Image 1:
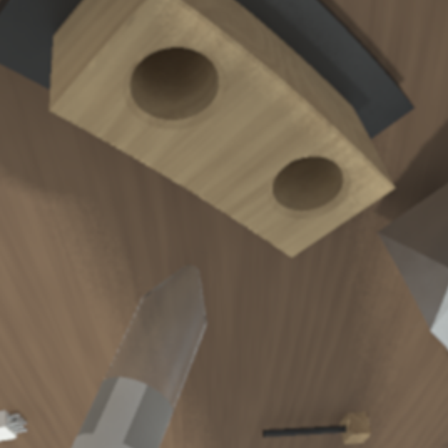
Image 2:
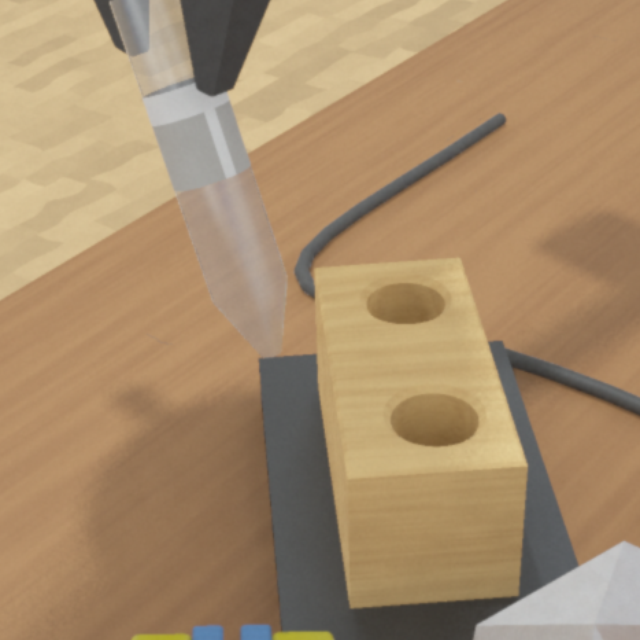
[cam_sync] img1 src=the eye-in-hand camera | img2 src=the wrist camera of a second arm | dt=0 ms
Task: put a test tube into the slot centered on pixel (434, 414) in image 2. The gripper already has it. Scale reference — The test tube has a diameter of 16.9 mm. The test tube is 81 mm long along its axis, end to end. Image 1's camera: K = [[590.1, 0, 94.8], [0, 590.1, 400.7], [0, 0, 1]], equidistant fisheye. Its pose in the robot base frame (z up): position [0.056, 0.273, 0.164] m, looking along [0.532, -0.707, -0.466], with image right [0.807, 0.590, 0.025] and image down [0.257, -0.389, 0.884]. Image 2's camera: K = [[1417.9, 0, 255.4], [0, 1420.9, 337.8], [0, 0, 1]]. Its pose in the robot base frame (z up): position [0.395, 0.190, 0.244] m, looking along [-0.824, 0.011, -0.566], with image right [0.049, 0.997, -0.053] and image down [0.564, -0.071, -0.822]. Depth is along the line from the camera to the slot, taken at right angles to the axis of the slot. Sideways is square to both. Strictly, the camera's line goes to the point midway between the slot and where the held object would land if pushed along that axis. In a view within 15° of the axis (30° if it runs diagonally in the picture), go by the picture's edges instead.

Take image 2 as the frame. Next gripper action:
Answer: Swing the test tube's back end 16° right and 18° to the near side, pivoting on its tip. Shift the test tube 34.7 mm right and 8.2 mm to the near side. Then push it straight in.
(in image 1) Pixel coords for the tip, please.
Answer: (191, 270)
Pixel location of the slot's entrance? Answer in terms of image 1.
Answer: (309, 188)
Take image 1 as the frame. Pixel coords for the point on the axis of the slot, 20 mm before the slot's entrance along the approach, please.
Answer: (331, 247)
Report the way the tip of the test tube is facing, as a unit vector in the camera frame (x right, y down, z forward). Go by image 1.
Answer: [0.38, -0.82, 0.42]
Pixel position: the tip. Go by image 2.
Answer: (271, 354)
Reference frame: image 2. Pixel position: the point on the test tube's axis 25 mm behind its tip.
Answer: (235, 246)
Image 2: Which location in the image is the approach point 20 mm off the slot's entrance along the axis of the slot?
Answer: (436, 337)
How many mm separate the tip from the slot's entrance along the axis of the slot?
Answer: 10.5 mm
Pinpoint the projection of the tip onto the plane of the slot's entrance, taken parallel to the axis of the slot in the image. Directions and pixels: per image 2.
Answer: (274, 393)
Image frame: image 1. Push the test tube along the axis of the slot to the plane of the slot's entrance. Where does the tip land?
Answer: (186, 240)
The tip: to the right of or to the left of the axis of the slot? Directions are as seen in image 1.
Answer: left
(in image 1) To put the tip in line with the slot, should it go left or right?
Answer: right
